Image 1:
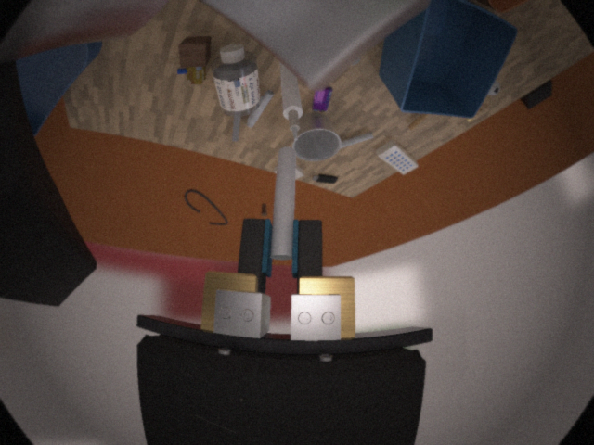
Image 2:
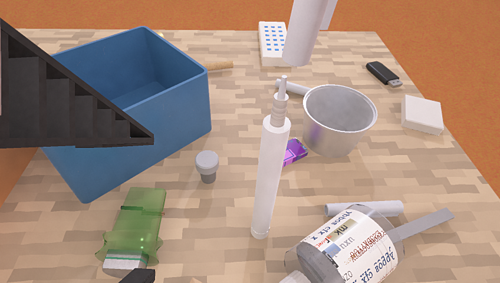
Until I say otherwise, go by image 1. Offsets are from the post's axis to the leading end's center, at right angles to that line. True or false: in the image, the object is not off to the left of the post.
False
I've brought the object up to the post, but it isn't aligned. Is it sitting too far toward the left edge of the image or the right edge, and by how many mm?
The left edge, 5.4 mm
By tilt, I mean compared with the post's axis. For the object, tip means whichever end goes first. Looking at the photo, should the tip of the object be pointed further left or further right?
It should be pointed further left.
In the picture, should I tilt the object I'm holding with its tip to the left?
Yes
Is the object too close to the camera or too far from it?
Too close
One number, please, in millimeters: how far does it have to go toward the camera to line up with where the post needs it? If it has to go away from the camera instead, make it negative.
-2.2 mm
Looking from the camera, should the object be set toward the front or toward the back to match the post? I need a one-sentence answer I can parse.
It should be set toward the back.
